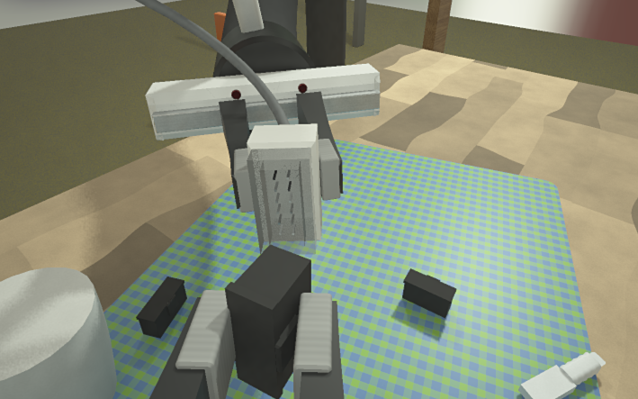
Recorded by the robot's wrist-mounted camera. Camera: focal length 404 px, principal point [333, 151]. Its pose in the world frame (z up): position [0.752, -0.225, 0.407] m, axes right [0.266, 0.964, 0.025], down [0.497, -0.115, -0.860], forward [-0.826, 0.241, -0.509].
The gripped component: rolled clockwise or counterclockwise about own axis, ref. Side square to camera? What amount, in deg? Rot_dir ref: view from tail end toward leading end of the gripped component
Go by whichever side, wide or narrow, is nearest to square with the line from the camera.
Counterclockwise, 26 degrees

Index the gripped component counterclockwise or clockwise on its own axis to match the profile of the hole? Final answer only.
Counterclockwise

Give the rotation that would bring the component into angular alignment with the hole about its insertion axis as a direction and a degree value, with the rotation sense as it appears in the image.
anticlockwise 4 deg

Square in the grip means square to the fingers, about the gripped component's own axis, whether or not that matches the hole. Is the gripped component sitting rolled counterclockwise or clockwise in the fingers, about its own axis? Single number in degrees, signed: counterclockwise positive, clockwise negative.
1

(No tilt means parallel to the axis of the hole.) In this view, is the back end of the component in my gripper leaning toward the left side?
Yes

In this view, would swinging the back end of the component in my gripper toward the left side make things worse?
Yes

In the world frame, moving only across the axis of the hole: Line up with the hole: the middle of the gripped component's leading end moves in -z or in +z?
+z

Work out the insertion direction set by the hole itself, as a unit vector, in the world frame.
[-0.96, 0.27, -0.07]

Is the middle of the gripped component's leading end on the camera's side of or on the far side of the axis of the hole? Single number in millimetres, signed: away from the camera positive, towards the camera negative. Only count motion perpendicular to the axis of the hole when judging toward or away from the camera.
1.6

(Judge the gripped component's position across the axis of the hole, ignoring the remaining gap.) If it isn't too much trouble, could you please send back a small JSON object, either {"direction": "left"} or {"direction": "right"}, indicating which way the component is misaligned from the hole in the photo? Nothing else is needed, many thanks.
{"direction": "right"}

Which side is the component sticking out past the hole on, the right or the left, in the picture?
right

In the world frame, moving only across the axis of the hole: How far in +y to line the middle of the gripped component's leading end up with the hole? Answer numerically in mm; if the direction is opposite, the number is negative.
-5.5

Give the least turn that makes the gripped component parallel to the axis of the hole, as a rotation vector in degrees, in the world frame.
[-2, -1, 26]

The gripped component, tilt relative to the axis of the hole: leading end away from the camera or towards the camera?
Towards

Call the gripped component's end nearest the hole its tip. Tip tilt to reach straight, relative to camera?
6° away from the camera.

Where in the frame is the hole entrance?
[283, 210]

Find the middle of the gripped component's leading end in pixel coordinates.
[292, 295]

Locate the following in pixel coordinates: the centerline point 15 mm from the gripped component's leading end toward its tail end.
[255, 343]

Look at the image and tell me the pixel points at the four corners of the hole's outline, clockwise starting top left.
[259, 170], [298, 169], [304, 246], [269, 247]

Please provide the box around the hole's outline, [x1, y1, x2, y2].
[259, 169, 304, 247]

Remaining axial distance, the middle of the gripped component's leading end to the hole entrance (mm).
31.9 mm

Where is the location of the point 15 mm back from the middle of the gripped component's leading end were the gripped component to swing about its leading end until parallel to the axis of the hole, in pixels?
[285, 349]

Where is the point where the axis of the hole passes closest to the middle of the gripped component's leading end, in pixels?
[268, 286]

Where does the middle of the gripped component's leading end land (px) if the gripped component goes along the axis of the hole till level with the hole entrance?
[301, 217]
